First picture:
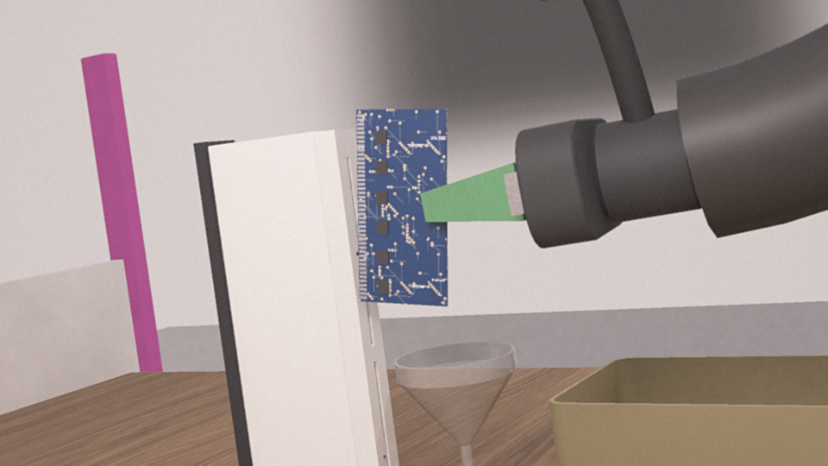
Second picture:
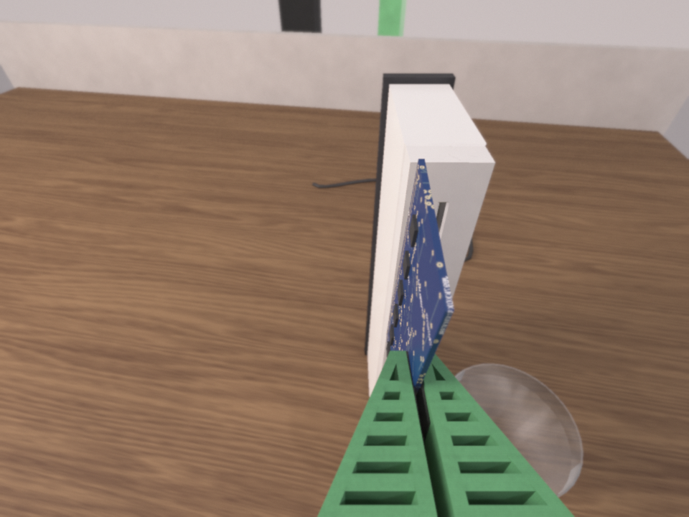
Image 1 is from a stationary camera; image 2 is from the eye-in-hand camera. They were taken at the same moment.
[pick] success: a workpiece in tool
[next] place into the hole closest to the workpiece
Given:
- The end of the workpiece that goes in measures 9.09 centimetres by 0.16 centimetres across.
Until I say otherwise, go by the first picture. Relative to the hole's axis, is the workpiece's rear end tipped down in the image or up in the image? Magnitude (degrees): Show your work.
Leading end at [358, 206]
30 mm back along its center line: [417, 207]
If it were straight, that would be at [417, 199]
The difference has a component of 8.2 px down in the image
At about 2.16 px/mm, that's 8.2 / 2.16 = 3.8 mm
Its rear end leans asin(3.8 / 30) = 7° that way, so its leading end points up in the image
Answer: 7° down

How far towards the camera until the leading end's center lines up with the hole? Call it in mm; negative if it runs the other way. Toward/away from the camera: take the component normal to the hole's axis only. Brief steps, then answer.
The first picture: leading end at [358, 206], hole at [360, 252]
The second picture: leading end at [400, 269], hole at [422, 297]
Let g be the gap along the axis, d the offset away from the first picture's camera, and s the offset downward in the first picture
s ≈ -22.1 mm
In the first picture it looks 0.8 mm out along the axis: 0.91 g + 0.4 d + 0.01 s = 0.8
In the second picture it looks -5.6 mm across the axis (right is positive): 0.94 d - 0.33 s = -5.6
Solving: g = 7.2 mm, d = -13.7 mm
Answer: -13.7

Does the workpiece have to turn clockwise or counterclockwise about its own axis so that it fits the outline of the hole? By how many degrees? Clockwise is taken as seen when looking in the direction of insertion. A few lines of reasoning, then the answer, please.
Across its leading end, its midline runs from [356, 114] to [359, 296]
Matched to the hole, that would run from [356, 114] to [359, 296]
So it's rolled about 0°
Answer: 0°
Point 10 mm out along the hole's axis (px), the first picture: [379, 250]
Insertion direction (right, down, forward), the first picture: [-0.93, 0.09, 0.36]
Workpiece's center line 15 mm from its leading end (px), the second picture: [403, 306]
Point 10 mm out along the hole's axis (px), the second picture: [426, 317]
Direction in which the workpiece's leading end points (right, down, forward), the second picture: [0.03, -0.77, 0.64]
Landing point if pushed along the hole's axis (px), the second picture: [398, 255]
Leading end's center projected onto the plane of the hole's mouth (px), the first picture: [344, 207]
